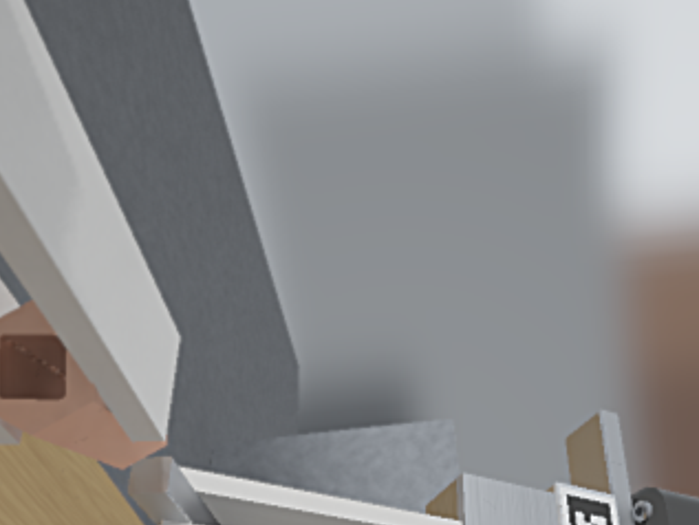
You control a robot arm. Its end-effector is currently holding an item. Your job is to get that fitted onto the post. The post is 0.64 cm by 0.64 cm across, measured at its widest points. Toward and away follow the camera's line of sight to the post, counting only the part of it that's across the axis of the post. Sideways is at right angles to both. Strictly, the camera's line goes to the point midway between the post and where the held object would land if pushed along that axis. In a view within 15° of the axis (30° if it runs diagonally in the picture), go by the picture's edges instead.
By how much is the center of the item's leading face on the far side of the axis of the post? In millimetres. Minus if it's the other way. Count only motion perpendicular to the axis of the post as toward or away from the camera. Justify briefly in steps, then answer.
Leading end at x=123, y=421, post at x=149, y=475
Gap along the axis ≈ 10.6 mm
Pushed straight on, it lands at x=151, y=457
Its miss has a component of 13.5 px further from the camera
Scale that way ≈ 5.29 px/mm
Offset = 13.5 / 5.29 = 2.6 mm
Answer: 2.6
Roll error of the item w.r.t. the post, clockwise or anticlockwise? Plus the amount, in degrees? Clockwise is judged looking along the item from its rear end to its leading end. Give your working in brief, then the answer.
Across its leading end, its midline runs from x=123, y=466 to x=124, y=376
Matched to the post, that would run from x=123, y=466 to x=124, y=376
So it's rolled about 0°
Answer: 0 degrees
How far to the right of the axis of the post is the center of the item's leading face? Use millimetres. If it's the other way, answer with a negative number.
1.9
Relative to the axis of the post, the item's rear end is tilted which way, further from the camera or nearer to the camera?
nearer
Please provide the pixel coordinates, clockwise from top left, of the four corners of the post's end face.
x=133, y=458, x=172, y=456, x=167, y=492, x=127, y=494
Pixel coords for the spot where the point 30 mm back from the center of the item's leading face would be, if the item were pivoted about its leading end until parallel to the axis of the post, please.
x=9, y=272
